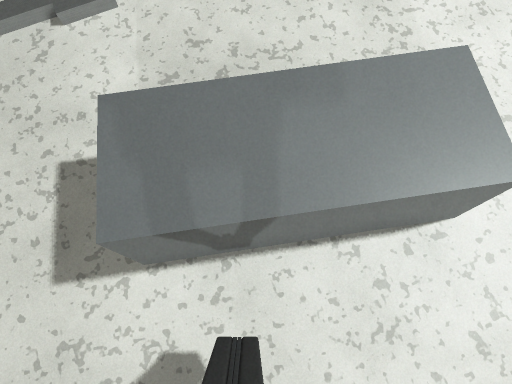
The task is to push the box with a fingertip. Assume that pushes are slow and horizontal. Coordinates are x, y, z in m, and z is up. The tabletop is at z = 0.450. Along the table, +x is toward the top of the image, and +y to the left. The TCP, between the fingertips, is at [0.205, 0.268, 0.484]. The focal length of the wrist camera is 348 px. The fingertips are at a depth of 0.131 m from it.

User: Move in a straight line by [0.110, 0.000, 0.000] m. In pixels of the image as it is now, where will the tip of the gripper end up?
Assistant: [241, 102]

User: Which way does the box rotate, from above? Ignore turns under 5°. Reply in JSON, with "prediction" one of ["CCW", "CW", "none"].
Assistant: {"prediction": "CW"}
